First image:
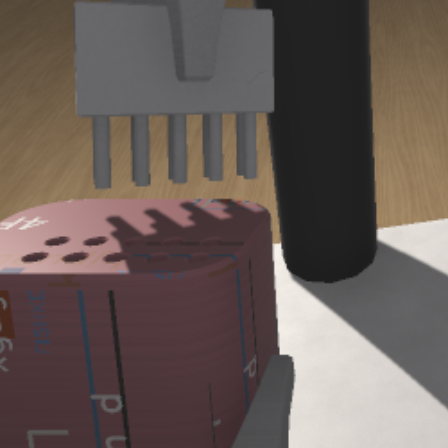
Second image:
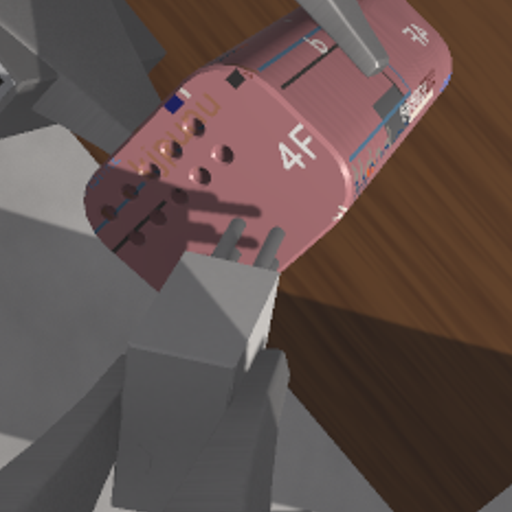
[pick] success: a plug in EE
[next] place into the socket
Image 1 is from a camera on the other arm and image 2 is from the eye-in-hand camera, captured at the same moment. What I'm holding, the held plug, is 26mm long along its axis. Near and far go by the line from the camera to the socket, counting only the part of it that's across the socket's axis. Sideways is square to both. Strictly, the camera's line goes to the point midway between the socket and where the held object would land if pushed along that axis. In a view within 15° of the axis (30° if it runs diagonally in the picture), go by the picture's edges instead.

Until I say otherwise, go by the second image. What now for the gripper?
Tilt the plug's back end 10.4 deg up in the image, pivoting on its leading end. Turn it 29.3 deg clockwise, as seen from its back end. Move the plug 17.6 mm up in the image. Then guide it straight in.
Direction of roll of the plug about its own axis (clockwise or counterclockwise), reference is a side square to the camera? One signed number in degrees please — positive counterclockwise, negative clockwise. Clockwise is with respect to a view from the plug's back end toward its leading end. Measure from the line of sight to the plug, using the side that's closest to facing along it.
12.3
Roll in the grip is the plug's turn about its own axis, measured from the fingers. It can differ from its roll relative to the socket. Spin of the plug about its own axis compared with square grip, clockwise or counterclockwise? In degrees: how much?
Clockwise, 18.8 deg
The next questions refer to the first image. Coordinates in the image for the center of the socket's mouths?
(125, 249)
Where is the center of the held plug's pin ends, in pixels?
(177, 180)
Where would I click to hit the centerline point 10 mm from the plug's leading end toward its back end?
(176, 114)
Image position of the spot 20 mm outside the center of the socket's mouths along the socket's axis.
(109, 96)
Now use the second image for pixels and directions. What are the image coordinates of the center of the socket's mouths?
(164, 185)
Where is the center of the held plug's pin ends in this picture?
(247, 286)
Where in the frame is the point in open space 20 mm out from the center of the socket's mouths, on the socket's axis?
(65, 262)
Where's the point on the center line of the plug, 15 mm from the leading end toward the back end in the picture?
(206, 368)
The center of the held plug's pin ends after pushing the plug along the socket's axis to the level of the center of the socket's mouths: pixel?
(259, 272)
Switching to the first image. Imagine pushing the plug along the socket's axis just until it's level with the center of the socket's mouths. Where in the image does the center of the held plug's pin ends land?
(179, 202)
